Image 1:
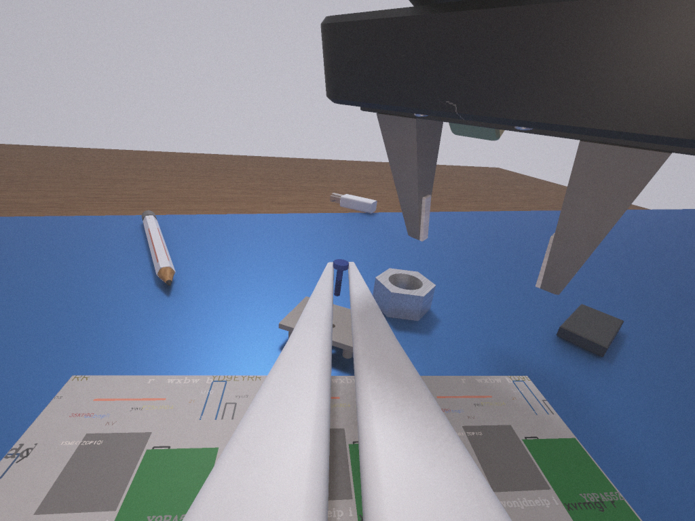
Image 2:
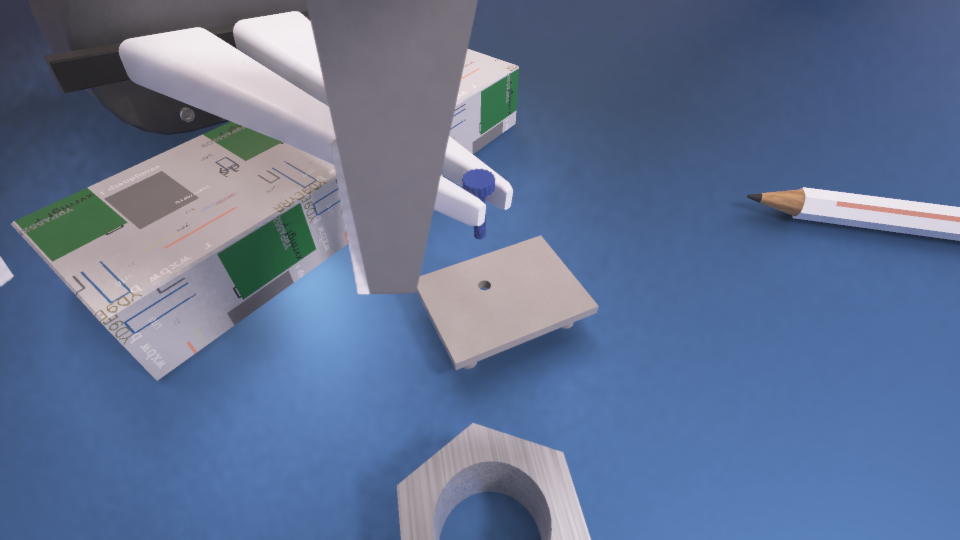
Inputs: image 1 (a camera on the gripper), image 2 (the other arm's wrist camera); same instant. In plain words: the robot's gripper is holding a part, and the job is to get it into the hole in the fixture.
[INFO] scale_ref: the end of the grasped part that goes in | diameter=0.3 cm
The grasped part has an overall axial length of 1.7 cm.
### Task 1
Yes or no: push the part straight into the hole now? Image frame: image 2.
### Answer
No. Move the part 0.0013 m right. Then slide it straight in.
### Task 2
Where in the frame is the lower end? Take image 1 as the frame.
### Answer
(336, 294)
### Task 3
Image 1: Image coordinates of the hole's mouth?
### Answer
(331, 325)
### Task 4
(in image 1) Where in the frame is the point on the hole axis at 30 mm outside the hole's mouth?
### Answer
(337, 272)
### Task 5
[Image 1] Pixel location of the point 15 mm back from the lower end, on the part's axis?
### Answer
(340, 266)
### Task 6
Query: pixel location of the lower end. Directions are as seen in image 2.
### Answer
(479, 235)
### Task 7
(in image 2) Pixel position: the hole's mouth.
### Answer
(484, 285)
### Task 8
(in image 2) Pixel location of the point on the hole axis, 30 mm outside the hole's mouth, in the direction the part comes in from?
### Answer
(485, 198)
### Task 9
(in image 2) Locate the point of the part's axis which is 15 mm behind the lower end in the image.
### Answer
(478, 186)
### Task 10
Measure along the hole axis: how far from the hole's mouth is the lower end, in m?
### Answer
0.0186 m
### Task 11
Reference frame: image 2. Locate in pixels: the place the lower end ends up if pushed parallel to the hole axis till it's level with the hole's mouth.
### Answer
(479, 285)
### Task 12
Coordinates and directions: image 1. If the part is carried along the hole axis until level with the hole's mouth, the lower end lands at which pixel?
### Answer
(333, 327)
